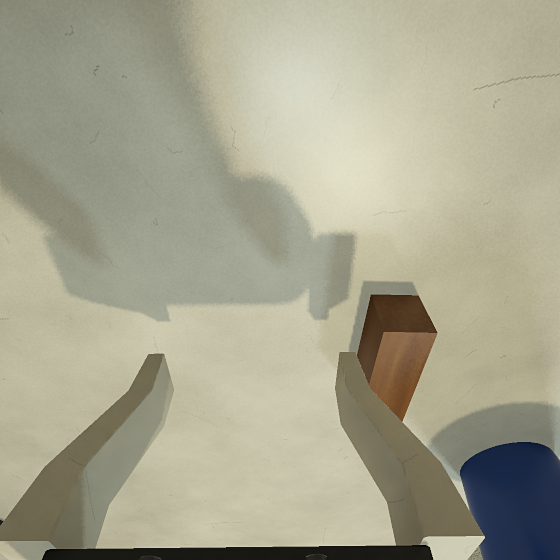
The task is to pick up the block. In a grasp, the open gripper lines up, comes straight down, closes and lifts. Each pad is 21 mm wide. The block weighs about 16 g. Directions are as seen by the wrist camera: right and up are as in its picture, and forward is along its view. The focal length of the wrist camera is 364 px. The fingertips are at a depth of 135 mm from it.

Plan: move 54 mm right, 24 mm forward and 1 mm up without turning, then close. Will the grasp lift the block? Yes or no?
Yes
